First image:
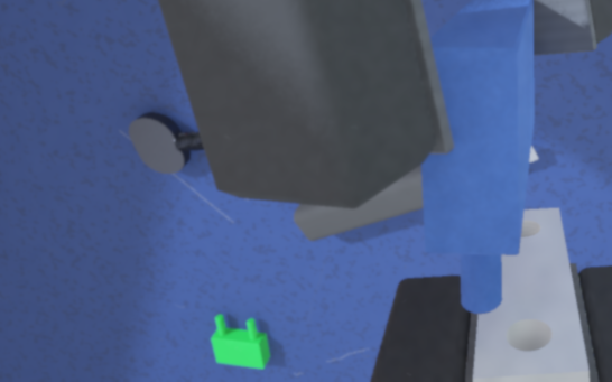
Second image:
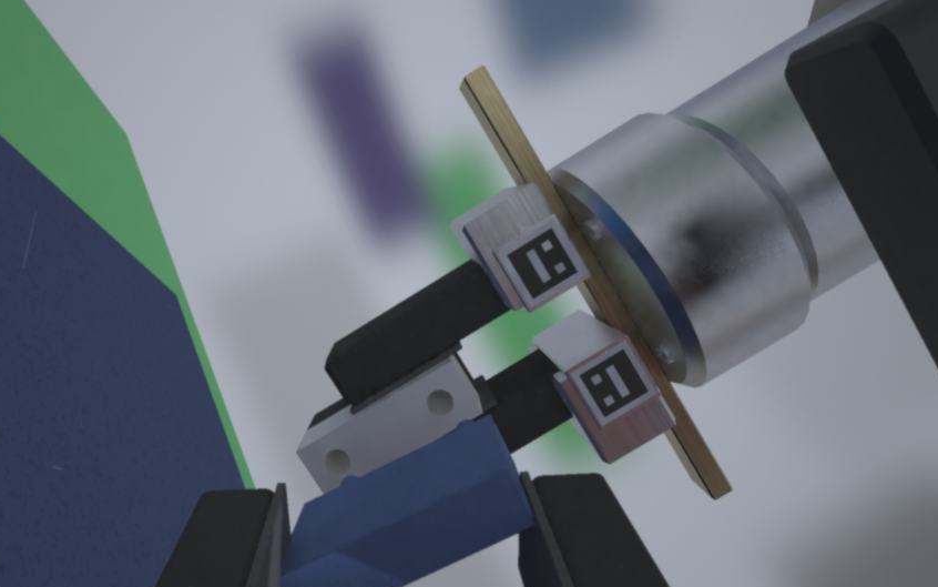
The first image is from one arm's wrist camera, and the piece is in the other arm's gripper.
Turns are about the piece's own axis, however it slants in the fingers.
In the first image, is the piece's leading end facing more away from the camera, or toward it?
away
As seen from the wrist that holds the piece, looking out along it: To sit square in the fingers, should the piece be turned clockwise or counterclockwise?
clockwise
